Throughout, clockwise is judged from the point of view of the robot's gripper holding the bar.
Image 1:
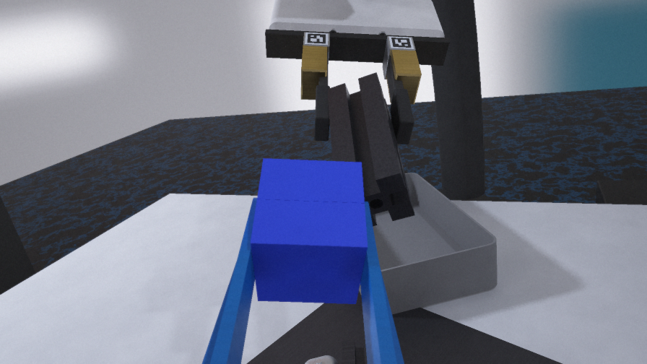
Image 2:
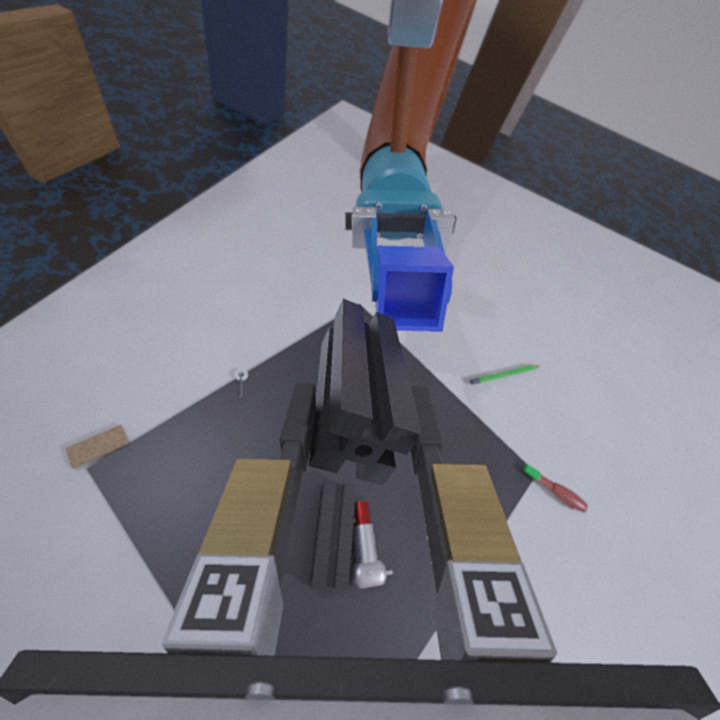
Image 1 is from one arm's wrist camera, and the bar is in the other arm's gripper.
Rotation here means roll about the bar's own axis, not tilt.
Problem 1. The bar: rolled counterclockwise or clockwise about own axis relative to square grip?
Clockwise
